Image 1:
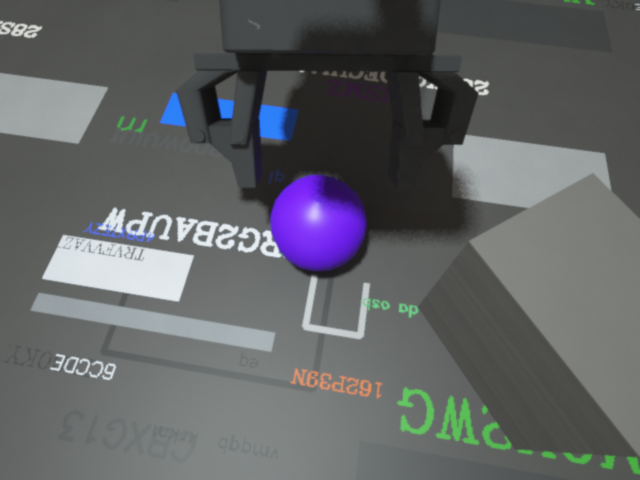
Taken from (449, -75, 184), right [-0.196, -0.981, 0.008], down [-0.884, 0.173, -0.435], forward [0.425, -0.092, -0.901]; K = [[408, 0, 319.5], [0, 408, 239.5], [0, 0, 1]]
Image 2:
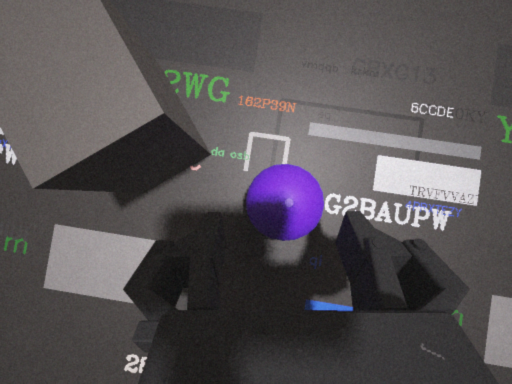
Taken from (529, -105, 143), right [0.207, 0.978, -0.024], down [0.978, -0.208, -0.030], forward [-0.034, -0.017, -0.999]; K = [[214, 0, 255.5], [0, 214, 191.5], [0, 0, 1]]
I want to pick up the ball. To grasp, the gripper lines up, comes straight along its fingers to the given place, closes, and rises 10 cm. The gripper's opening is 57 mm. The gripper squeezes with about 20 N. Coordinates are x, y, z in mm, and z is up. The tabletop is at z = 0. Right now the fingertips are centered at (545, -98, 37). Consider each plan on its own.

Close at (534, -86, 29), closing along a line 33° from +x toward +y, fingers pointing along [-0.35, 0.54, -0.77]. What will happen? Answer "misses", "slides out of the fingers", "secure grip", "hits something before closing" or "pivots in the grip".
secure grip

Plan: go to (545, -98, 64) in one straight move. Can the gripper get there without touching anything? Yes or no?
Yes

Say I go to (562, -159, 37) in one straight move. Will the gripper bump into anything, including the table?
No
